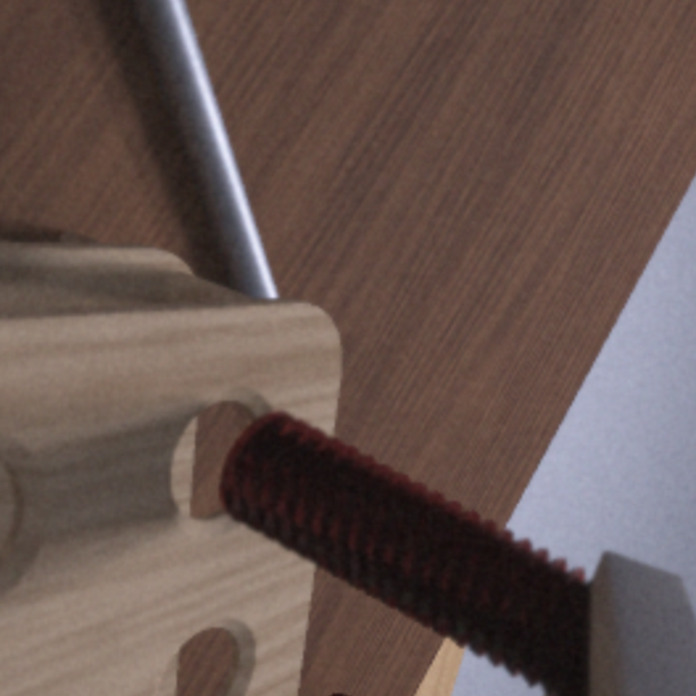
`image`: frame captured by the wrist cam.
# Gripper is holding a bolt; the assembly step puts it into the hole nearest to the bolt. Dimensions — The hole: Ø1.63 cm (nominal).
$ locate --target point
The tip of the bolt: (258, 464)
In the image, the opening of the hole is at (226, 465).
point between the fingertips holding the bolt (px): (611, 640)
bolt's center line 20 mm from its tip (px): (387, 535)
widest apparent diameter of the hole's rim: 126 px
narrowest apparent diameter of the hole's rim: 83 px
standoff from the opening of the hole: 3.7 mm
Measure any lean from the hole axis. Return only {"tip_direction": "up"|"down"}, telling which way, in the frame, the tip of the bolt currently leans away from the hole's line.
{"tip_direction": "up"}
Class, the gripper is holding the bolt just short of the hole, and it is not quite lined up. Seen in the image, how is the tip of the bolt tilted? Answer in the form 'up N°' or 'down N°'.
up 5°
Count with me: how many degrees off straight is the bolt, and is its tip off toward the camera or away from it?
5 degrees, toward the camera.
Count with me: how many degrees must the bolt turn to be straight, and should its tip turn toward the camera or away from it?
5 degrees, away from the camera.
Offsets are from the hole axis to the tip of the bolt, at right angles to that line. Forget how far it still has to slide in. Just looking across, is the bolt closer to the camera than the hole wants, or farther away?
farther away
